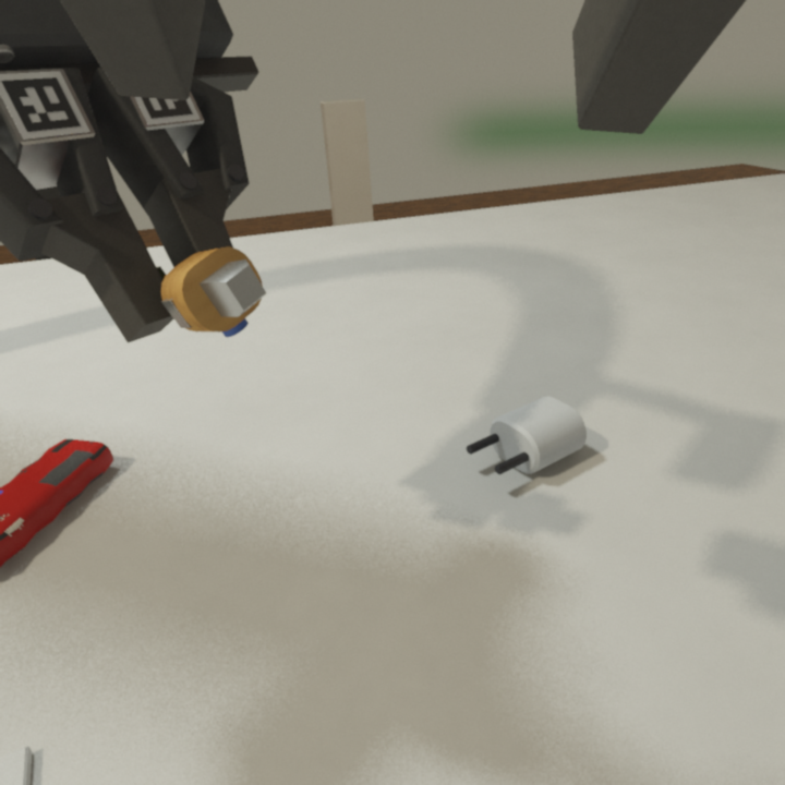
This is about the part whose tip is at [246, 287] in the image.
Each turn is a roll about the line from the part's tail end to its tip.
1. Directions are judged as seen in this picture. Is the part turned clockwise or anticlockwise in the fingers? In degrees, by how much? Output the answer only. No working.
17° anticlockwise

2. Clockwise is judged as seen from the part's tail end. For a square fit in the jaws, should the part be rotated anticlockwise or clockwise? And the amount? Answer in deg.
17° anticlockwise

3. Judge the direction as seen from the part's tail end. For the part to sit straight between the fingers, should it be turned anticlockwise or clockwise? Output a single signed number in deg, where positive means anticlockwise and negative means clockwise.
17

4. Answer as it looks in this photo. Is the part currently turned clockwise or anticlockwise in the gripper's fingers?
anticlockwise
